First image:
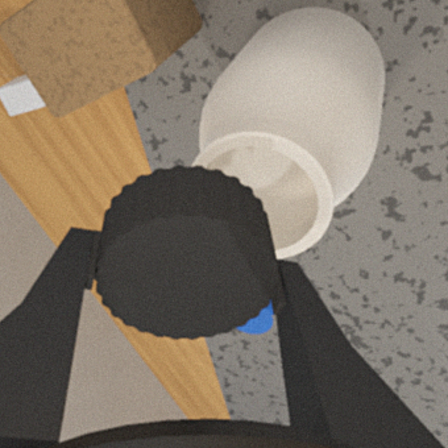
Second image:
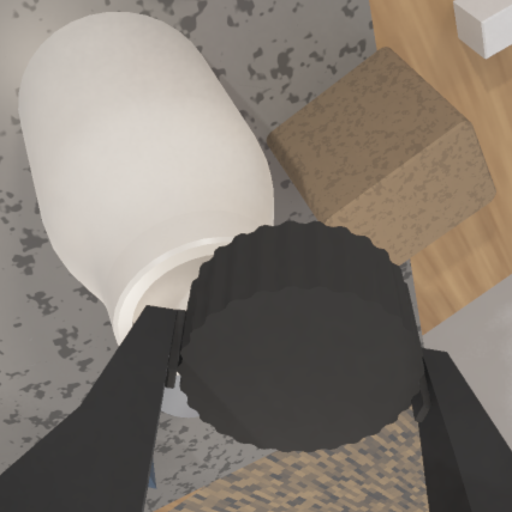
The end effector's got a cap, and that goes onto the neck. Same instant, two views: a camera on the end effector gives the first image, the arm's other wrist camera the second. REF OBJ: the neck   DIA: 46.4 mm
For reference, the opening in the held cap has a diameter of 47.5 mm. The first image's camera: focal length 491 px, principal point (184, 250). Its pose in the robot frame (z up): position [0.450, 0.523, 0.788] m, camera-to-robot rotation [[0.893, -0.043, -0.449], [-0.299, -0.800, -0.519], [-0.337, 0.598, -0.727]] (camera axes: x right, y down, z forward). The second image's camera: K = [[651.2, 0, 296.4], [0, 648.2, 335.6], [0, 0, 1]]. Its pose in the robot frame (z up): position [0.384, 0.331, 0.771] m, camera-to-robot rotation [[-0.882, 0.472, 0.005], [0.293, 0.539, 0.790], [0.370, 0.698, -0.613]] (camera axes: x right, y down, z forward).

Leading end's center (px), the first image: (185, 234)
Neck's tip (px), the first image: (256, 202)
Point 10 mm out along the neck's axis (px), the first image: (248, 220)
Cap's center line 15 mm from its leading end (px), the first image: (186, 269)
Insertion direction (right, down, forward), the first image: [0.34, -0.60, 0.73]
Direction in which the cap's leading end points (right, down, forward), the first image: [-0.02, -0.69, 0.72]
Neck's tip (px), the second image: (209, 314)
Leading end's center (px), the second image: (299, 312)
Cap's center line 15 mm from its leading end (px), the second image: (300, 358)
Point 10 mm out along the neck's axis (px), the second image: (221, 342)
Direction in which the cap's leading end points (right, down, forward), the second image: [-0.02, -0.69, 0.72]
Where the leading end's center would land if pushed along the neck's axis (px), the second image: (277, 274)
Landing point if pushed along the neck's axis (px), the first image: (199, 209)
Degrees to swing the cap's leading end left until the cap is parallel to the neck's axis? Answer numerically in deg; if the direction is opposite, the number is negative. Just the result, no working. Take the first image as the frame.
-21
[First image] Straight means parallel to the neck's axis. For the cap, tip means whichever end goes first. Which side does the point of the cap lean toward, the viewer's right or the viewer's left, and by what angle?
The viewer's left, 21°
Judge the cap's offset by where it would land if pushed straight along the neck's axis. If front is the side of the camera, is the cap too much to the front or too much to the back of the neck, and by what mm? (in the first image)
Too much to the back, 12.8 mm.
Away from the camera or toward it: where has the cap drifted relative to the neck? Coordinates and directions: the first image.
Away from it
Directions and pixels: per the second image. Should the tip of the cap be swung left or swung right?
It should be swung left.
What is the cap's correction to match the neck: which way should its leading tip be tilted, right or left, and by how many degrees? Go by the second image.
Left, 19 degrees
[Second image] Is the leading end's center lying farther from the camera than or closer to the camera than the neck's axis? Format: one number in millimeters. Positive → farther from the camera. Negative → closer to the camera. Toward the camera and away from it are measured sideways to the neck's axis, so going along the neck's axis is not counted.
-2.2
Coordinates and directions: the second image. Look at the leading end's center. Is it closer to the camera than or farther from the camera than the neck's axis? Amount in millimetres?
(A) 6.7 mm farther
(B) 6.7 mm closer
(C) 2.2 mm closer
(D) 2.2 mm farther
C
